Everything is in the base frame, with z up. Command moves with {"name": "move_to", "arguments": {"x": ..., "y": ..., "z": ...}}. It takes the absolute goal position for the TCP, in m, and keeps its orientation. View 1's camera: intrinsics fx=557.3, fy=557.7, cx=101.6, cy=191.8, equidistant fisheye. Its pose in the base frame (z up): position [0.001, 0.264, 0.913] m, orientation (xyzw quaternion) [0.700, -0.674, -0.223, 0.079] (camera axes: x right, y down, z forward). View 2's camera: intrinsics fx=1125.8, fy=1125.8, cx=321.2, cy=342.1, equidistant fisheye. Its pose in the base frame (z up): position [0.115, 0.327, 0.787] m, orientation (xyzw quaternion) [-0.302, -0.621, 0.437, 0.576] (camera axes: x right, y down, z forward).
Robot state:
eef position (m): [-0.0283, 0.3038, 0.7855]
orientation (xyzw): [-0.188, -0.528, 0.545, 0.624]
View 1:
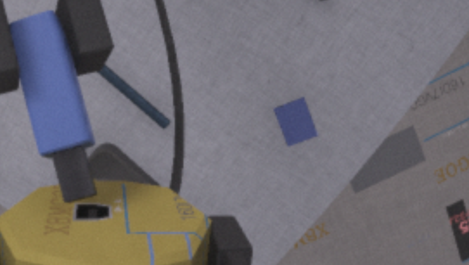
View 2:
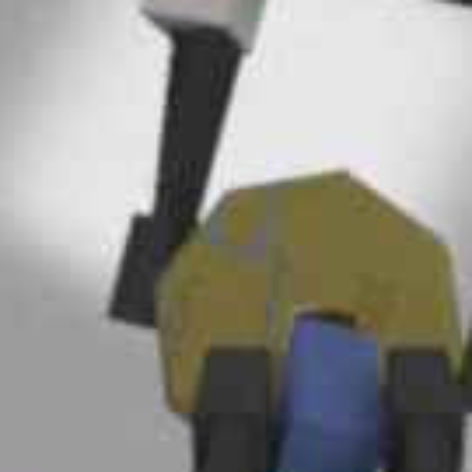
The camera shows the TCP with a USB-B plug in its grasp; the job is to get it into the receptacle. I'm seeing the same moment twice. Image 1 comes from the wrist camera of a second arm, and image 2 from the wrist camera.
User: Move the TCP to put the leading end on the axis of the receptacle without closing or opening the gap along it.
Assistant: {"name": "move_to", "arguments": {"x": -0.0284, "y": 0.3015, "z": 0.7839}}
